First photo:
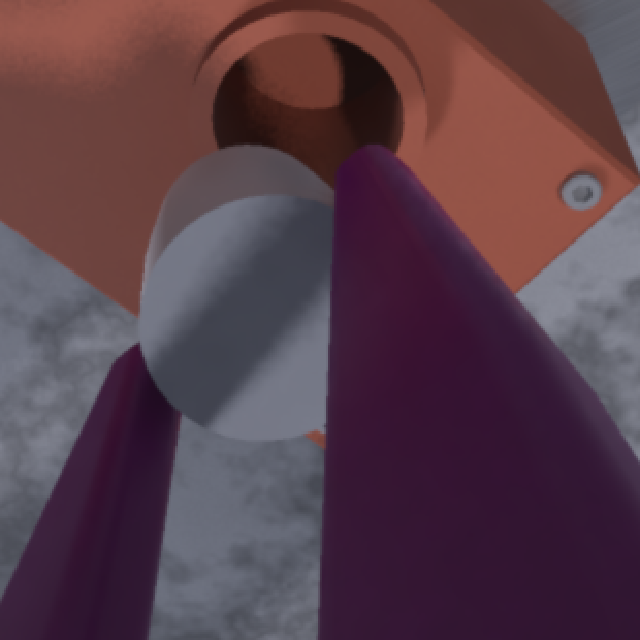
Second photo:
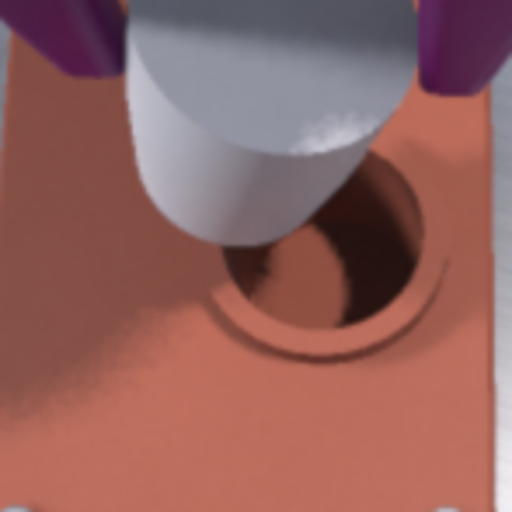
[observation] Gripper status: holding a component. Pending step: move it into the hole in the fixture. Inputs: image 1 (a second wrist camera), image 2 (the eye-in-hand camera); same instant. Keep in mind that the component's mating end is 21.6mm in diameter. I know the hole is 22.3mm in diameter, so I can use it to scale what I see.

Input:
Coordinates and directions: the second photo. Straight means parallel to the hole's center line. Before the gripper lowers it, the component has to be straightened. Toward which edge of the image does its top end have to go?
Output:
Left

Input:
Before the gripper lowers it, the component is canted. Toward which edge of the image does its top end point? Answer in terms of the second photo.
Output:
Right

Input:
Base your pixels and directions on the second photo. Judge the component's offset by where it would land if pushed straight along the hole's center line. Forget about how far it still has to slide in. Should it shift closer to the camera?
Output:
Yes

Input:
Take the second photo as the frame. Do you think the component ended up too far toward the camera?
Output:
No
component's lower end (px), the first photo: [245, 229]
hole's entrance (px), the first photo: [308, 121]
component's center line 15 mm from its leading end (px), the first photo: [259, 279]
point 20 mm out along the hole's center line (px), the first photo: [302, 210]
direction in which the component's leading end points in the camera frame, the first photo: [-0.16, -0.19, 0.97]
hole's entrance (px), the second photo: [322, 233]
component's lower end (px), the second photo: [233, 157]
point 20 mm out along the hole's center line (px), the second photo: [307, 158]
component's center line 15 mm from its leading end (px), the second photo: [257, 82]
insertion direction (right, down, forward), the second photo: [0.02, 0.22, 0.98]
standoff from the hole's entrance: 16.5 mm
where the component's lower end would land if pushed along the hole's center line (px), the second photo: [255, 218]
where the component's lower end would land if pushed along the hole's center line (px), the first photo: [255, 154]

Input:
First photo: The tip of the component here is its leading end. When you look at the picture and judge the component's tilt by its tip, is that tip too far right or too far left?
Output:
The tip is too far left.

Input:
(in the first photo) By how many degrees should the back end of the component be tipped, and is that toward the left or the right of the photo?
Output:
8°, toward the left.

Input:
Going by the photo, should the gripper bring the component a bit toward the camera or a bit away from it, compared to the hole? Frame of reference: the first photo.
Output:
A bit toward the camera, 5.0 mm.
